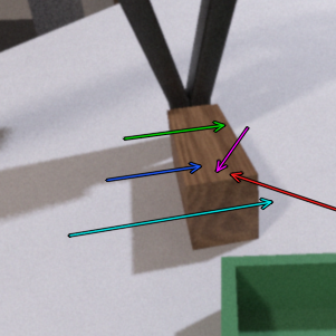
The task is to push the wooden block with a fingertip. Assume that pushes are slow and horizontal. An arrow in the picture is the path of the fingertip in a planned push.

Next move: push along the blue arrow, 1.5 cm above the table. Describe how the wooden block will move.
It slides along with almost no turn.
